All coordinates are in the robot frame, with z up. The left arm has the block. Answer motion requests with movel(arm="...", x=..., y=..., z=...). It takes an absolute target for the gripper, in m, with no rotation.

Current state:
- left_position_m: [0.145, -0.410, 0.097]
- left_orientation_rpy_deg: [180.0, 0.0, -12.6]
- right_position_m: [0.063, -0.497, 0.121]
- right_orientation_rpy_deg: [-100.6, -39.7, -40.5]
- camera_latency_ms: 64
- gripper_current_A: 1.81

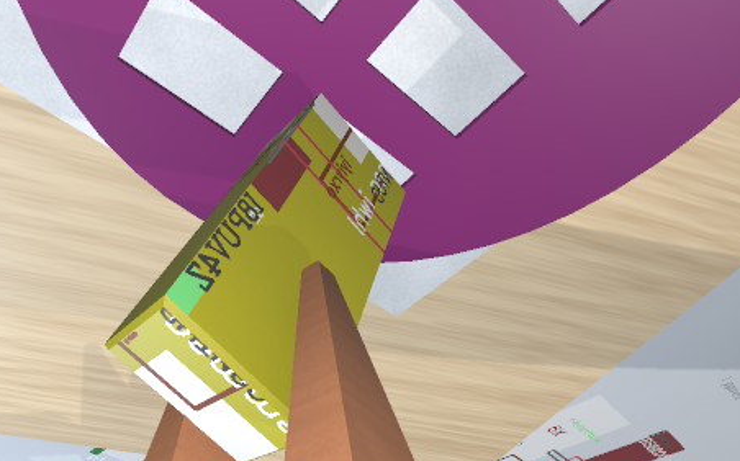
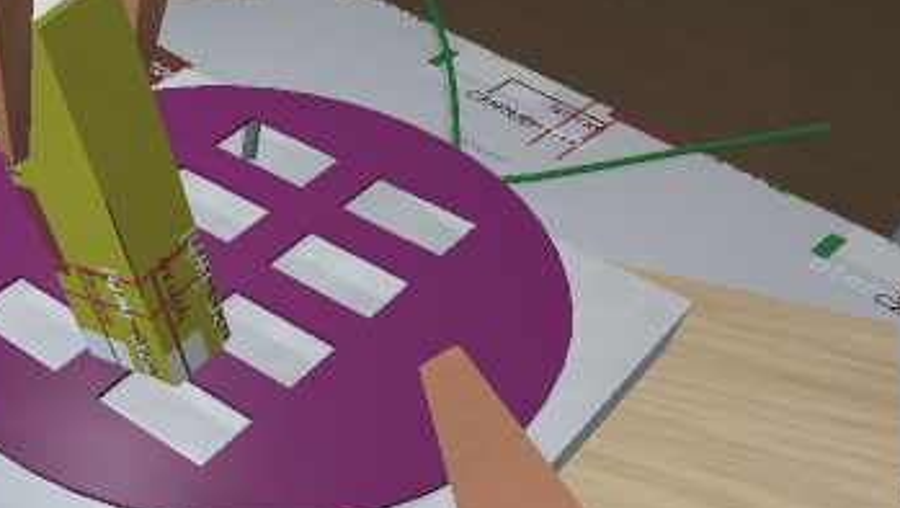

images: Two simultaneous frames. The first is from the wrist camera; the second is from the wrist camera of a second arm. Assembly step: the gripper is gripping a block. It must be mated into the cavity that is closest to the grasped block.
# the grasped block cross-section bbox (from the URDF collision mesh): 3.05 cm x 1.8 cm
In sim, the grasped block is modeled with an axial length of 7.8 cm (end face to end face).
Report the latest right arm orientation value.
[-100.6, -39.7, -40.5]
